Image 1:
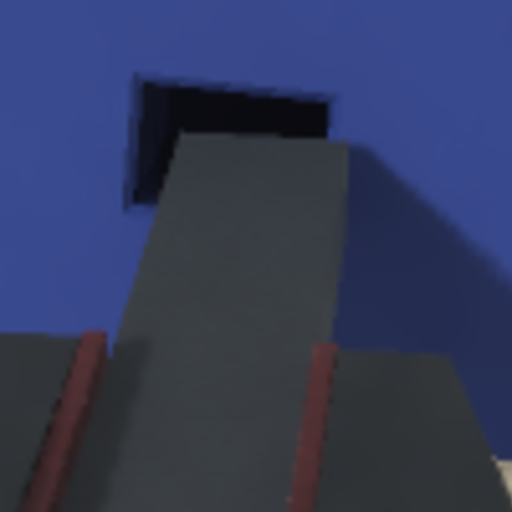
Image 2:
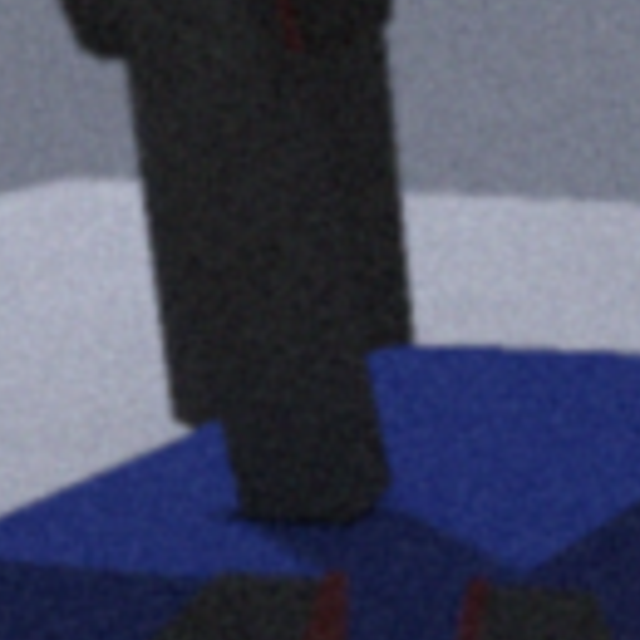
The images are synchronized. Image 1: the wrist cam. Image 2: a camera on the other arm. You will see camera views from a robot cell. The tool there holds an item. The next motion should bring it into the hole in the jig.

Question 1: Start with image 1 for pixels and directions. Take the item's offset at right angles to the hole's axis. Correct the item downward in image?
No
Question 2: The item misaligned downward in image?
Yes
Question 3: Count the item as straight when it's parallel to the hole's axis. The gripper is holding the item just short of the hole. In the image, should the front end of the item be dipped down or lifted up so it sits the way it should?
down
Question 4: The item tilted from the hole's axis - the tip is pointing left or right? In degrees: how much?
right, 2°
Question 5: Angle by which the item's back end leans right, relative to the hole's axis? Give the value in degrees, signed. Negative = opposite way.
-2
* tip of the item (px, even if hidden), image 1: (264, 182)
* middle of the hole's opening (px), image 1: (231, 155)
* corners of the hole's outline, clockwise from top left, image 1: (141, 83), (331, 104), (319, 226), (132, 206)
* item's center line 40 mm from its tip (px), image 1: (200, 468)
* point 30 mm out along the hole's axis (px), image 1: (197, 263)
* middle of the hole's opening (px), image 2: (304, 508)
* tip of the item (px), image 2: (319, 505)
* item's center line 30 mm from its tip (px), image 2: (234, 125)
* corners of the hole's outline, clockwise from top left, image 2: (214, 517), (267, 491), (393, 499), (343, 526)
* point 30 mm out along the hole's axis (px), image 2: (261, 118)
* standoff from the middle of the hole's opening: 0.7 mm
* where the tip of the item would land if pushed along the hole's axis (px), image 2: (320, 514)
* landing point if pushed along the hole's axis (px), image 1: (265, 179)
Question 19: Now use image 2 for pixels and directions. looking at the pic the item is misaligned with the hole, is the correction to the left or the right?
to the left
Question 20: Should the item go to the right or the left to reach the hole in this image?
The left
